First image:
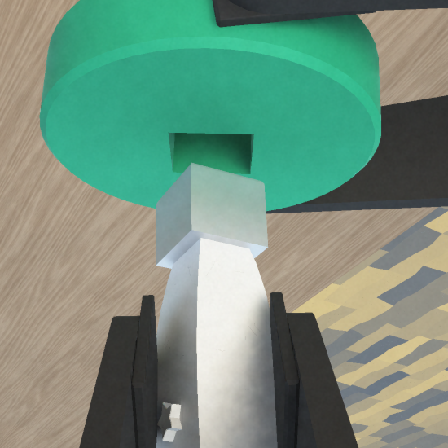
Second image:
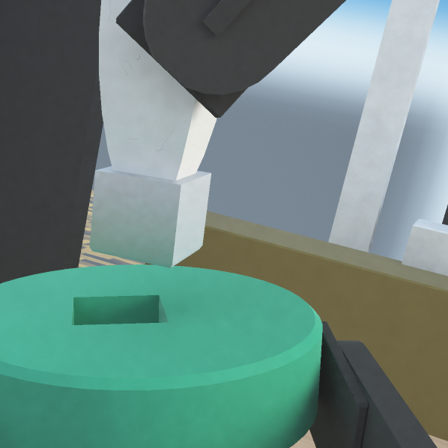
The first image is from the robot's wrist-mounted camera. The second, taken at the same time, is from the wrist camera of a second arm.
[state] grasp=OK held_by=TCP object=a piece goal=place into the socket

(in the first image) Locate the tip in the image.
(209, 190)
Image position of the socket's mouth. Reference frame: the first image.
(211, 154)
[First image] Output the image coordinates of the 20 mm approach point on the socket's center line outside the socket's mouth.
(207, 245)
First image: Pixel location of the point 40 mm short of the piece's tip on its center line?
(213, 391)
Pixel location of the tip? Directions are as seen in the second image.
(147, 250)
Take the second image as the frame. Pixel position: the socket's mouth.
(118, 309)
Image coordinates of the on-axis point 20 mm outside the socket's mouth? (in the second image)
(116, 200)
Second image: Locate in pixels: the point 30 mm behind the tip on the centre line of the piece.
(164, 77)
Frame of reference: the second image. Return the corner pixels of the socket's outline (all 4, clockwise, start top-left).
(73, 297), (159, 295), (168, 322), (71, 325)
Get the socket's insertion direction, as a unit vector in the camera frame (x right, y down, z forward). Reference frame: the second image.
[0.01, 0.97, 0.25]
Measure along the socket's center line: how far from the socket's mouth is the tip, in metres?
0.0109 m
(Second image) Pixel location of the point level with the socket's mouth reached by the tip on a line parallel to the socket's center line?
(147, 308)
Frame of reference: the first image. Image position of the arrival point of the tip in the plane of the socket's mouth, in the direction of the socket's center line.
(211, 141)
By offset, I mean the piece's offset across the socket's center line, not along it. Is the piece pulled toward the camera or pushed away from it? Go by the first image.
pulled
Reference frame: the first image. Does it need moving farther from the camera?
Yes.
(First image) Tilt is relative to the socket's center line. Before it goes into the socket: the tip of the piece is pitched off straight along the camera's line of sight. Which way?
Away from the lens
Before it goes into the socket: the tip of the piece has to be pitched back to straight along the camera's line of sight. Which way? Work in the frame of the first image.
Toward the lens
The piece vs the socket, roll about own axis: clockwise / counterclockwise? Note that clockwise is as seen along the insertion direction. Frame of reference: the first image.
Clockwise
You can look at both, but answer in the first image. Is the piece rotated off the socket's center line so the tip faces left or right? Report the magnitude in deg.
Left, 3.2°
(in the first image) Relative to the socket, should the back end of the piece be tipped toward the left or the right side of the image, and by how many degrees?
Toward the left side, 3.2 degrees
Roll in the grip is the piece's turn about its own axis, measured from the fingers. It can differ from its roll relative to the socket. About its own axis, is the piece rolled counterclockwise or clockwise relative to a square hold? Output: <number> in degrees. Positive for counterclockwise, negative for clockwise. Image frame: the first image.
-27.8
